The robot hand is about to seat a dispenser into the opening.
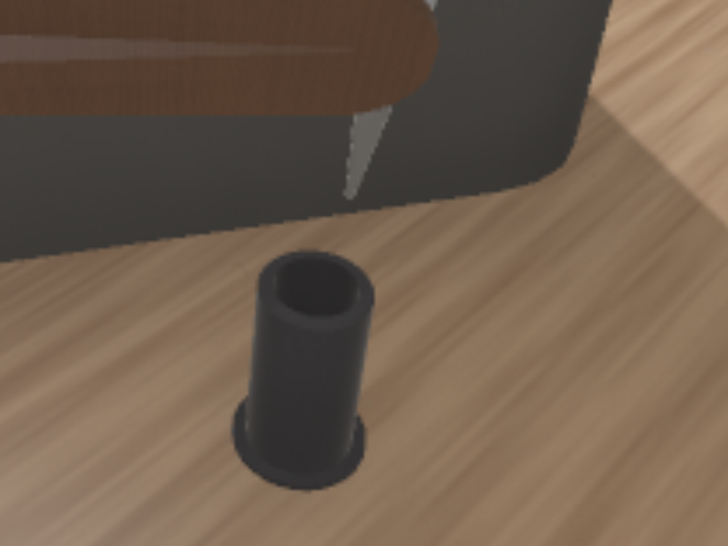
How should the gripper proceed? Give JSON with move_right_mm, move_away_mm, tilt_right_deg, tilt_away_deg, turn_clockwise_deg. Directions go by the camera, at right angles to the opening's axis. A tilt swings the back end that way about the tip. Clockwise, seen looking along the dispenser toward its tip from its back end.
{"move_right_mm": -2.7, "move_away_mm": 2.5, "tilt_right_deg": -4, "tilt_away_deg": 18, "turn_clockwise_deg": 0}
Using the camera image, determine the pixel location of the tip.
(349, 196)
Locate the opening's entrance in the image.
(316, 286)
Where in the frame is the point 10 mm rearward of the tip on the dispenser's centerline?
(361, 148)
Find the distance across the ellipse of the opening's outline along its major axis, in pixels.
88
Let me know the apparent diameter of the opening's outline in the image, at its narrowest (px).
58
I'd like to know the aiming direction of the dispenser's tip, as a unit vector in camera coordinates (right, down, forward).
[-0.01, 0.62, 0.79]
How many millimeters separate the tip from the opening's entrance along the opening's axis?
17.4 mm
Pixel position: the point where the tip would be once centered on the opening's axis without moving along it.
(328, 181)
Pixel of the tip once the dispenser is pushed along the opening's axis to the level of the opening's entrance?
(335, 302)
